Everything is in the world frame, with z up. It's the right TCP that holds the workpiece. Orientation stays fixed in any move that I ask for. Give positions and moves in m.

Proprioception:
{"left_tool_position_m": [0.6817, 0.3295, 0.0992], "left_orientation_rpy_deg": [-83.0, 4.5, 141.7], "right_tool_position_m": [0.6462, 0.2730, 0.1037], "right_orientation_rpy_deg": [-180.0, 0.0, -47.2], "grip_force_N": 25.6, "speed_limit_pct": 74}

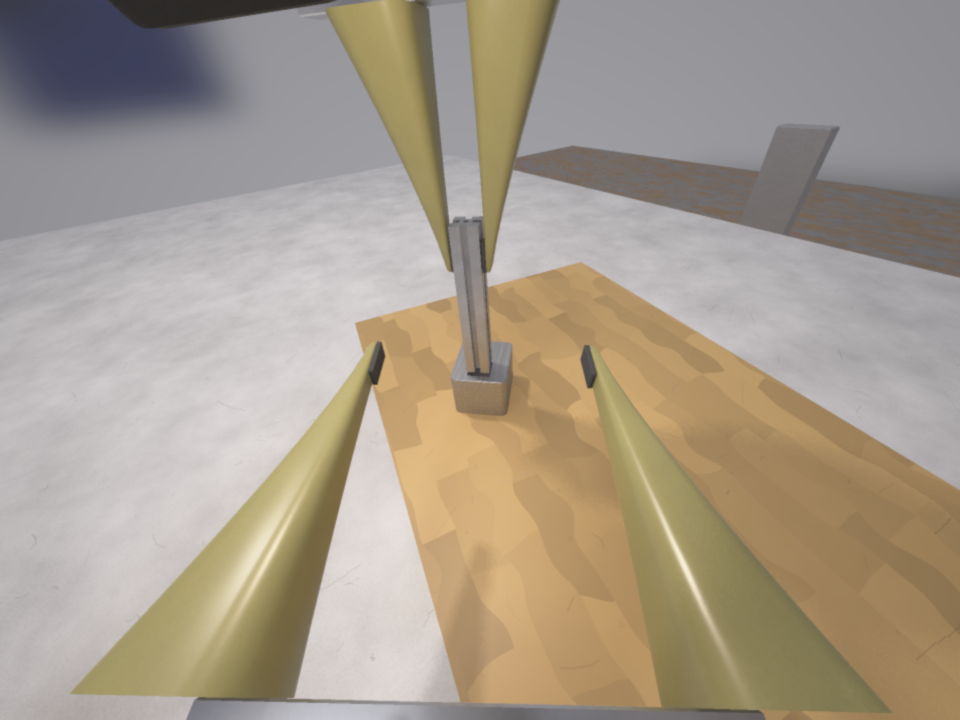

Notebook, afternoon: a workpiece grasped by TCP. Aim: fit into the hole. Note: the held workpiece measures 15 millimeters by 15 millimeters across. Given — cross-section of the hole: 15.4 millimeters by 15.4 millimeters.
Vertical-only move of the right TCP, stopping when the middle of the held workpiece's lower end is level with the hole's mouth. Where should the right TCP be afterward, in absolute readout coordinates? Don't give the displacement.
[0.6462, 0.2730, 0.1003]

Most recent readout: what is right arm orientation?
[-180.0, 0.0, -47.2]
